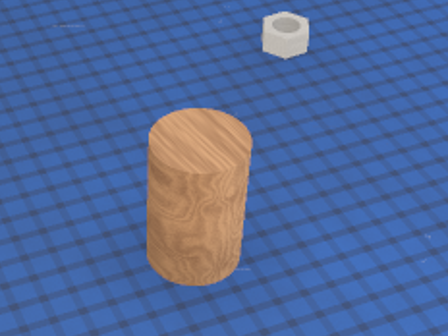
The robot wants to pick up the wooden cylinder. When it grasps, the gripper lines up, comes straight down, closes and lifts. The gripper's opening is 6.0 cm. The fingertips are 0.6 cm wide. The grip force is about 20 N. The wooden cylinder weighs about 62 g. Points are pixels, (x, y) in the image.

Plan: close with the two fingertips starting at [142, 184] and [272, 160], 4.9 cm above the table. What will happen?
It's held firmly, and lifts cleanly.
